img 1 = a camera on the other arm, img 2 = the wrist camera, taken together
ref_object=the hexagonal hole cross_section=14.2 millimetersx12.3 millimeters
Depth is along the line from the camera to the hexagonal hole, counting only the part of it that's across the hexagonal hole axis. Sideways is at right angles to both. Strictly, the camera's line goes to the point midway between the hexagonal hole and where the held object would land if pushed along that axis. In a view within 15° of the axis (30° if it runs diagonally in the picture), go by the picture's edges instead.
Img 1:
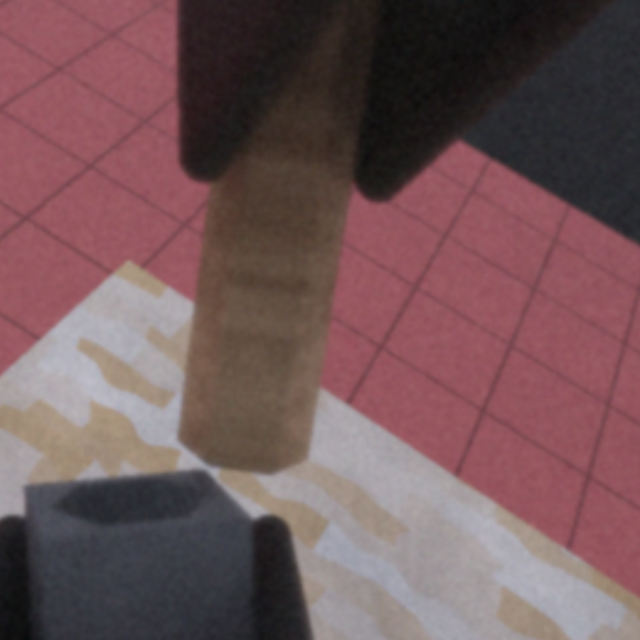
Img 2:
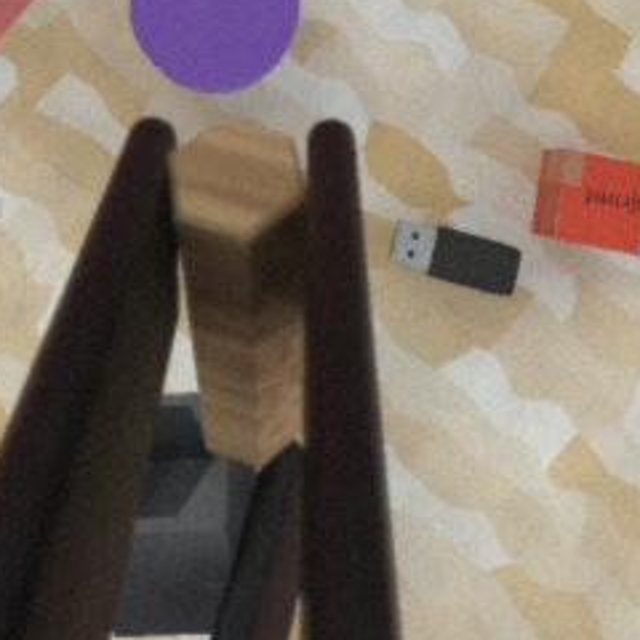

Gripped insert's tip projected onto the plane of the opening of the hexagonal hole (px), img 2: [254, 424]
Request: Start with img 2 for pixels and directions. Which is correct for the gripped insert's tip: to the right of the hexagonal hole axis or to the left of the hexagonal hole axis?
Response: Right
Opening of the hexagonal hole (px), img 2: [151, 460]
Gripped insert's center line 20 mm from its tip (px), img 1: [272, 238]
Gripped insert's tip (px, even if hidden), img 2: [251, 413]
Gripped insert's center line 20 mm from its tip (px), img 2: [245, 322]
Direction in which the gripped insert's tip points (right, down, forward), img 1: [-0.13, 0.97, 0.21]
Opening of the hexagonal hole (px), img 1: [131, 500]
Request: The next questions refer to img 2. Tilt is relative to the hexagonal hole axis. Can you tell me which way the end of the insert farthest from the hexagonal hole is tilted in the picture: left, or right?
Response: Right
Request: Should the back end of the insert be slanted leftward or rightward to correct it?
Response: It should be slanted leftward.
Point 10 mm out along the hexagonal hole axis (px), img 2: [131, 410]
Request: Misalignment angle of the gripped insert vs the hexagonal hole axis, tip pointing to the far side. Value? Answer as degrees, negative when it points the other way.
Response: 8.1
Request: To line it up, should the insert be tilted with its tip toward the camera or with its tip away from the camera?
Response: Tilt it 8.1° with its tip toward the camera.
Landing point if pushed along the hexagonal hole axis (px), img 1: [241, 477]
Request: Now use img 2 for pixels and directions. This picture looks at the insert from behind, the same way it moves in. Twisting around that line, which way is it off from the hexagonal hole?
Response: Clockwise.
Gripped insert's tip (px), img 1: [241, 453]
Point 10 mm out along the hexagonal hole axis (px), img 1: [127, 386]
